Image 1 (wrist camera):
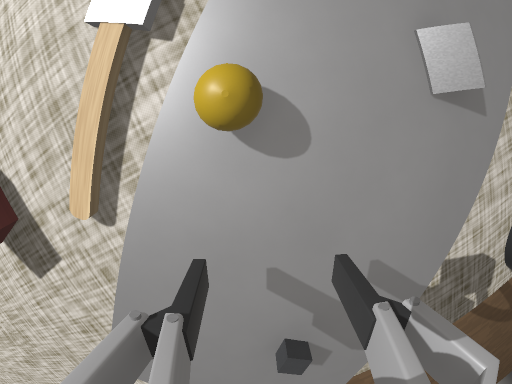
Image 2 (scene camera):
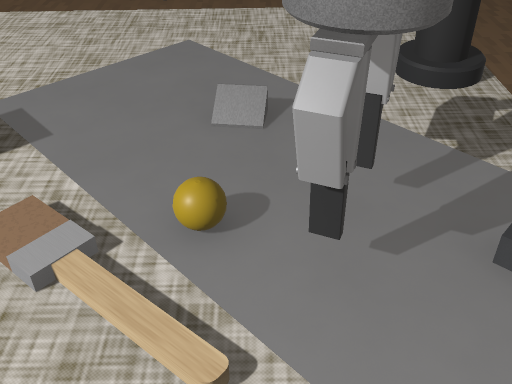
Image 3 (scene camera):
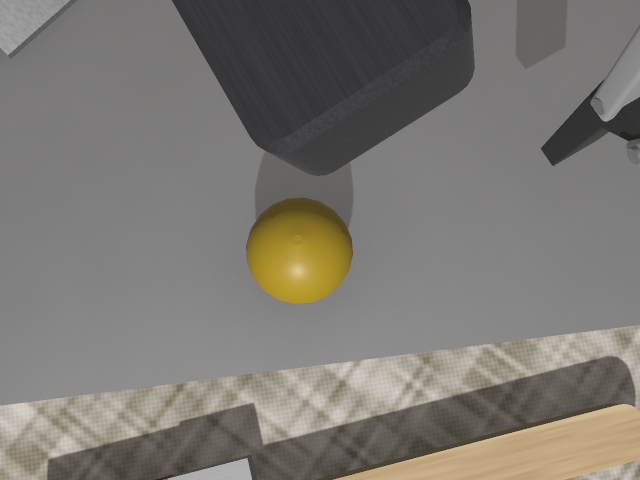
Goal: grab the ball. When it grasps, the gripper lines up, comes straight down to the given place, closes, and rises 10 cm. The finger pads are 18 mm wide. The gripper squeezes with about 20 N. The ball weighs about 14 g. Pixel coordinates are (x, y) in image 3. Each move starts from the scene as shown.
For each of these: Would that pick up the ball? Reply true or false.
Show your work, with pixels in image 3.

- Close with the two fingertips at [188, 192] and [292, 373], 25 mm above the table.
Way in: clear.
The fingers overlap it by 5 mm from their tips.
They meet a corner or a slope.
That's too steep for friction to hold.
Answer: false

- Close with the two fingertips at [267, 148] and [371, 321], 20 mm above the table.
Way in: clear.
The fingers overlap it by 15 mm from their tips.
Width at the pads: 34 mm
Once gripped, the pads press on it about 15° from head-on.
Weight: about 14 g
Center of mass: [299, 250], 8 mm horizontally from the middle of where it's gripped
The pads can hold that.
Answer: true

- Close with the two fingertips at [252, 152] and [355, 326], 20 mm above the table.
Way in: clear.
The fingers overlap it by 15 mm from their tips.
Width at the pads: 34 mm
Once gripped, the pads press on it about 10° from head-on.
Weight: about 14 g
Center of mass: [299, 250], 3 mm horizontally from the middle of where it's gripped
The pads can hold that.
Answer: true

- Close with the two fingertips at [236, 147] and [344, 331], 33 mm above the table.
Way in: clear.
The fingers overlap it by 2 mm from their tips.
They meet a corner or a slope.
That's too steep for friction to hold.
Answer: false

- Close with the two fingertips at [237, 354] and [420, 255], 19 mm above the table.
Way in: clear.
The fingers overlap it by 11 mm from their tips.
They meet a corner or a slope.
That's too steep for friction to hold.
Answer: false

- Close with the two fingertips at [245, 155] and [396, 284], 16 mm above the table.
Way in: clear.
The fingers overlap it by 19 mm from their tips.
Width at the pads: 33 mm
Once gripped, the pads press on it about 10° from head-on.
Weight: about 14 g
Center of mass: [299, 250], 11 mm horizontally from the middle of where it's gripped
The pads can hold that.
Answer: true

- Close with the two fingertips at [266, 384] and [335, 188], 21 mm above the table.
Way in: clear.
The fingers overlap it by 15 mm from their tips.
Width at the pads: 34 mm
Once gripped, the pads press on it about 10° from head-on.
Weight: about 14 g
Center of mass: [299, 250], 4 mm horizontally from the middle of where it's gripped
The pads can hold that.
Answer: true
